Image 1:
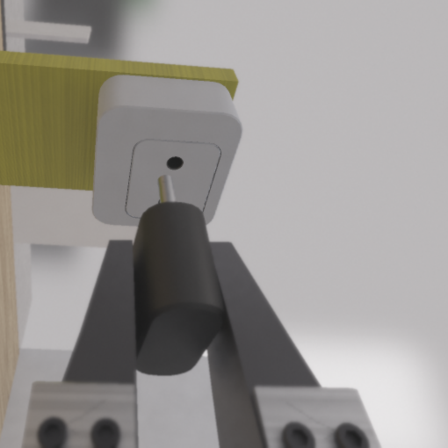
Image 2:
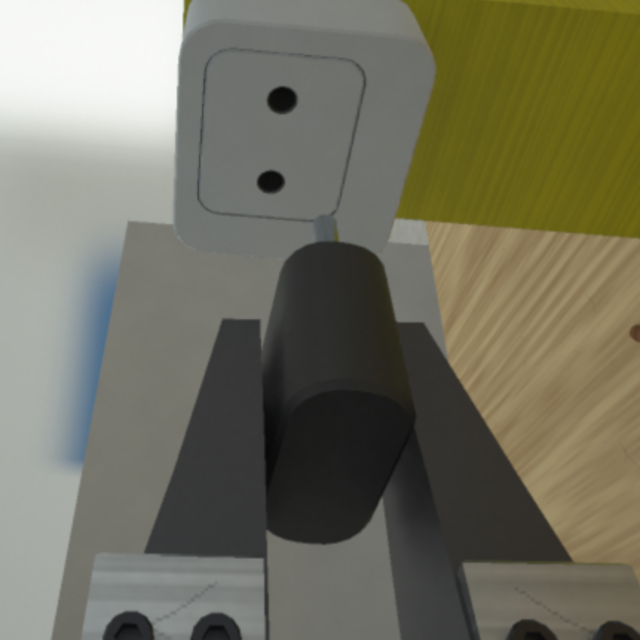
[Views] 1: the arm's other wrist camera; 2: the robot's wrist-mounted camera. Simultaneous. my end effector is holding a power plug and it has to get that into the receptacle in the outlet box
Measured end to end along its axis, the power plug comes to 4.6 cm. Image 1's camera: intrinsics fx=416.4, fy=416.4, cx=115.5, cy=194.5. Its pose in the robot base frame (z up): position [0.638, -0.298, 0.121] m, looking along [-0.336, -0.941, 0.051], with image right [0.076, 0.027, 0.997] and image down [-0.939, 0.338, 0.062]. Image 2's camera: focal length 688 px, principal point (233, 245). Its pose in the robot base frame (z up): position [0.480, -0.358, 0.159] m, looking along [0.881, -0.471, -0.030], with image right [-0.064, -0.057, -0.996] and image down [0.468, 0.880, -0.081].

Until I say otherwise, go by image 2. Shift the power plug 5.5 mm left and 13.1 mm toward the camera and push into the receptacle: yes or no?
No. Swing the power plug's back end 3° away from the camera, pivoting on its tip. Turn it 3° counterclockwise, as seen from its back end. Then make that move, and slide it straight in.

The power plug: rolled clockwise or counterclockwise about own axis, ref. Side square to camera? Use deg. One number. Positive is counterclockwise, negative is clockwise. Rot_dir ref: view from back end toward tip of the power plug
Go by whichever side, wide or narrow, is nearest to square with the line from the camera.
-16

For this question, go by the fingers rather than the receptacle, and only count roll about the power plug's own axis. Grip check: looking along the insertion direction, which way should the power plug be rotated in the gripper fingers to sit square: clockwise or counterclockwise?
Counterclockwise

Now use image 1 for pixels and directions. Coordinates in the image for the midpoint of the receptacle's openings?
(170, 183)

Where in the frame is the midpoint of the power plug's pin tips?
(157, 201)

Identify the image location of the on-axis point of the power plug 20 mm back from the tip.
(164, 254)

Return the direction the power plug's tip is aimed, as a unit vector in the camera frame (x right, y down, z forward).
[-0.01, -0.71, 0.70]

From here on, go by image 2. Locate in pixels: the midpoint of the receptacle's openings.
(276, 143)

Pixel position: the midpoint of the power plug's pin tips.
(313, 264)

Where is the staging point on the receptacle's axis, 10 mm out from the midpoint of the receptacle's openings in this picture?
(277, 170)

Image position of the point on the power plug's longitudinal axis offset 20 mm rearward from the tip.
(319, 339)

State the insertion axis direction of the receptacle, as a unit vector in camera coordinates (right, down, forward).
[0.03, -0.63, 0.78]

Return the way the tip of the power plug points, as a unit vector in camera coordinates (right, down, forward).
[0.05, -0.59, 0.80]

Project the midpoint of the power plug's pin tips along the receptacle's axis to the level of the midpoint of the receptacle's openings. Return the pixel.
(306, 194)

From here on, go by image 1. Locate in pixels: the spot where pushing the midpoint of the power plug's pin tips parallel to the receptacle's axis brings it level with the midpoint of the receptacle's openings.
(153, 156)

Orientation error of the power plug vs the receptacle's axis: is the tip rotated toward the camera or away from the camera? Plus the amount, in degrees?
3° toward

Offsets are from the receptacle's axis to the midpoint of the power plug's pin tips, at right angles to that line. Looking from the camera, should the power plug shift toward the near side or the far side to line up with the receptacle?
Far side

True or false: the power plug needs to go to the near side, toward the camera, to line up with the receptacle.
False
